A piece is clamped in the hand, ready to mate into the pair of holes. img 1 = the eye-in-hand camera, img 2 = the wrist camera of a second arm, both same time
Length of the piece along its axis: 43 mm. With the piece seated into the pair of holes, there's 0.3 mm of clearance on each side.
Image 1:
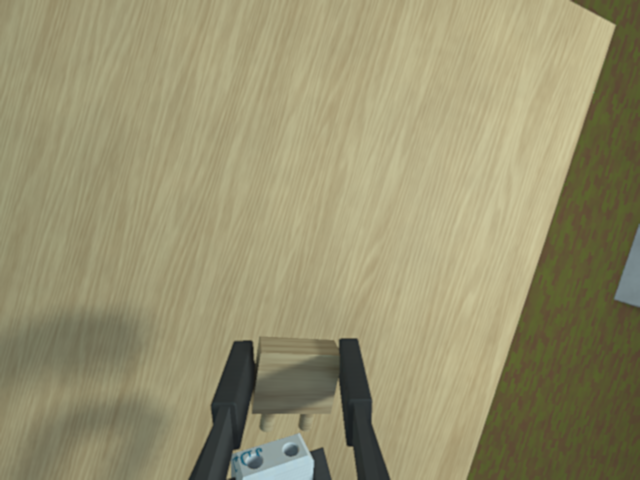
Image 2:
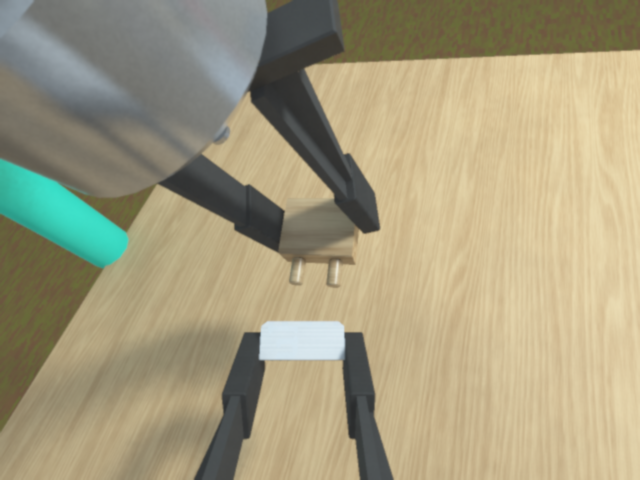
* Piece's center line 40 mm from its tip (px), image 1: x=299, y=351
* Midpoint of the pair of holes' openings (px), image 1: x=273, y=455
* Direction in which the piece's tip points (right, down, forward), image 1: [-0.17, 0.96, 0.22]

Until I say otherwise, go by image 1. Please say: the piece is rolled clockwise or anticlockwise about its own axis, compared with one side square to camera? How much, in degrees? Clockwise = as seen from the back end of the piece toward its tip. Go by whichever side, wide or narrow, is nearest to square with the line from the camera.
Anticlockwise, 14°
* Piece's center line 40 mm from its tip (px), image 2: x=323, y=208
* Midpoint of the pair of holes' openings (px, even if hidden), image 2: x=303, y=323

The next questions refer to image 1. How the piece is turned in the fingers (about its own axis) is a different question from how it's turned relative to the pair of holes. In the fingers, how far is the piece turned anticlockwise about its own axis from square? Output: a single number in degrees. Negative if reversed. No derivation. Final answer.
11

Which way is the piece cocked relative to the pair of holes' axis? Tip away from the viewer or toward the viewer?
Toward

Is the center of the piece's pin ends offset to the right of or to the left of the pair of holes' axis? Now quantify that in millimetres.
Right, 5 mm
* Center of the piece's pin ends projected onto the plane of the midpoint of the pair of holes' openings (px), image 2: x=314, y=322
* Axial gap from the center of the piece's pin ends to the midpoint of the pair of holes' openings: 17 mm
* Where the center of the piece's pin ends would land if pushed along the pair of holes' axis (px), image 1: x=284, y=456
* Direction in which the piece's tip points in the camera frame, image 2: [-0.11, 0.93, -0.34]
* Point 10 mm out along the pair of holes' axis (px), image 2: x=304, y=301
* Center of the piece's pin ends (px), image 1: x=285, y=427

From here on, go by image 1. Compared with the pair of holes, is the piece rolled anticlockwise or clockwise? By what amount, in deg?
Clockwise, 13°
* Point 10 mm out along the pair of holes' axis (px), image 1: x=273, y=438

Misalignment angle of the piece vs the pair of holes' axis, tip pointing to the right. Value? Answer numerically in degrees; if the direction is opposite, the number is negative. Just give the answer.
-6

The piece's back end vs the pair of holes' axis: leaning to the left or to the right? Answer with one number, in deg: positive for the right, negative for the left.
6

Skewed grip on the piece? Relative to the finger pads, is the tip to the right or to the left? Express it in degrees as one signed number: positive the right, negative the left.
-10

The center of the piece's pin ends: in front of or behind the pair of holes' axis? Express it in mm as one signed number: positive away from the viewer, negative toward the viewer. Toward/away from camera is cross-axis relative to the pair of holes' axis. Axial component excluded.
-1
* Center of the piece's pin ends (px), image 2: x=314, y=285

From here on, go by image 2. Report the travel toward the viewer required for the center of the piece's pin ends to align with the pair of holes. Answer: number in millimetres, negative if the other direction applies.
-3

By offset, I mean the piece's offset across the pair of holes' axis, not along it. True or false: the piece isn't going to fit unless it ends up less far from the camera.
False
